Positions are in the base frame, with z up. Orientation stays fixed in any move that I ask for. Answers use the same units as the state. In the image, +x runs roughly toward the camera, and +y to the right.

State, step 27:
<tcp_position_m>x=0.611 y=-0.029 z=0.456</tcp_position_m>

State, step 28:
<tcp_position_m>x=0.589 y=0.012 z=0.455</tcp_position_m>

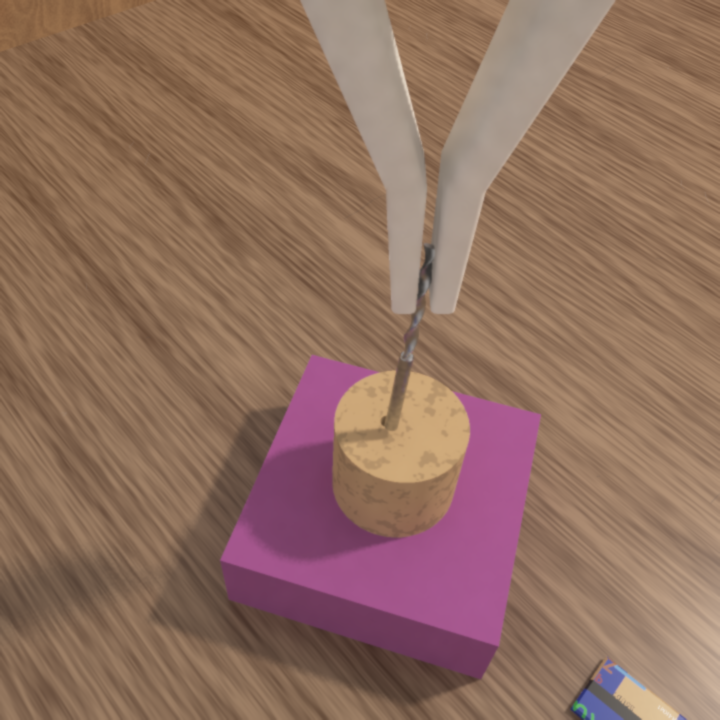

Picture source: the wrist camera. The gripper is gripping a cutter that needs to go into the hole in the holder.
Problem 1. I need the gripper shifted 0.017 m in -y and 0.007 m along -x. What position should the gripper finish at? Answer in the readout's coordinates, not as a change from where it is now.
x=0.582 y=-0.005 z=0.455
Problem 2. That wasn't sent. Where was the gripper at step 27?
x=0.611 y=-0.029 z=0.456
